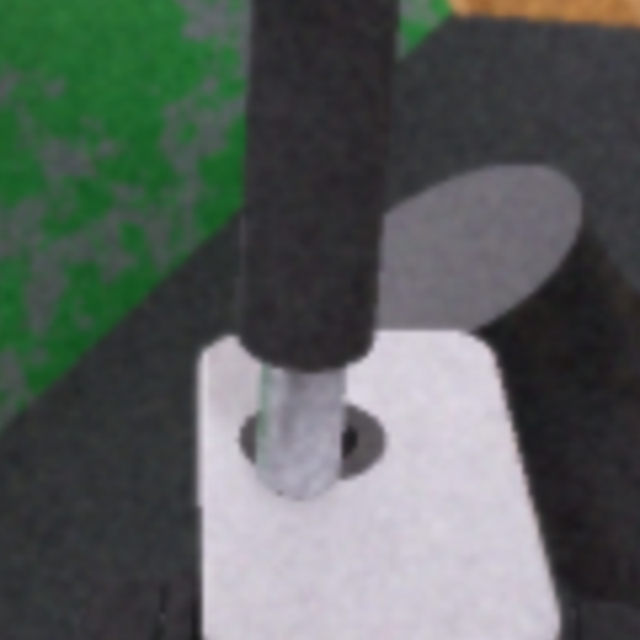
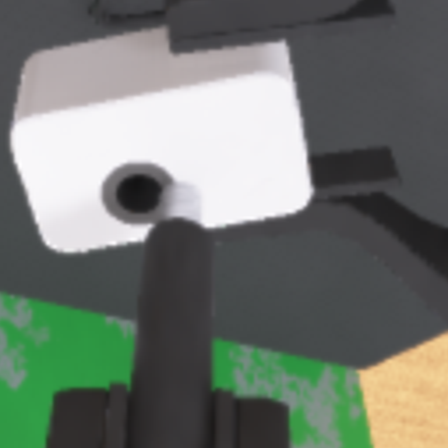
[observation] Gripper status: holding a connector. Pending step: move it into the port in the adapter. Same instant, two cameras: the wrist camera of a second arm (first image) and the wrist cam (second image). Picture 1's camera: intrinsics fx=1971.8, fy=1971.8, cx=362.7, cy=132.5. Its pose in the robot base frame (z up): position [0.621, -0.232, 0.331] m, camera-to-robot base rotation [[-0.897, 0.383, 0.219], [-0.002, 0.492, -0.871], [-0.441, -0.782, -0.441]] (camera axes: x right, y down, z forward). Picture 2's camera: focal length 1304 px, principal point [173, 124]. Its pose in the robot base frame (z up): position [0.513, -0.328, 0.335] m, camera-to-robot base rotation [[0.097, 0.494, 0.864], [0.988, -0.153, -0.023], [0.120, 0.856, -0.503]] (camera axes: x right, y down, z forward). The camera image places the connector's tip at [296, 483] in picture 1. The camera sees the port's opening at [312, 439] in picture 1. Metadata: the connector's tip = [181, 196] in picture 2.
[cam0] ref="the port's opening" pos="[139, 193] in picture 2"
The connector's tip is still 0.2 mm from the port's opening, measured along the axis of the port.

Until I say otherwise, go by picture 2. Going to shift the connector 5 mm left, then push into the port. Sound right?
Yes. It's already straight, so go ahead.
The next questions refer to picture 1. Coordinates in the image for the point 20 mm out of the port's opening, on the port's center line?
[318, 175]
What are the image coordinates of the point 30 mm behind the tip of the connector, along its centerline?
[322, 55]
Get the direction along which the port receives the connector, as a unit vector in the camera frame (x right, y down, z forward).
[-0.03, 0.90, 0.44]
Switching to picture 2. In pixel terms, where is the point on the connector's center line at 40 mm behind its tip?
[170, 416]
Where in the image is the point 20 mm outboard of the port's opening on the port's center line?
[135, 295]
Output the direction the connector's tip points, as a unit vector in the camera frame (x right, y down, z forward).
[0.03, -0.51, 0.86]
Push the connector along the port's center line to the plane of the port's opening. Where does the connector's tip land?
[181, 195]
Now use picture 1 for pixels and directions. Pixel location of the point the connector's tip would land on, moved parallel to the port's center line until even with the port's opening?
[296, 486]
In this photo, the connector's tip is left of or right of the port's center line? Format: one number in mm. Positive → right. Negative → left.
-1
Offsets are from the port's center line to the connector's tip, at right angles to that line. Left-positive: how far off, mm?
1 mm
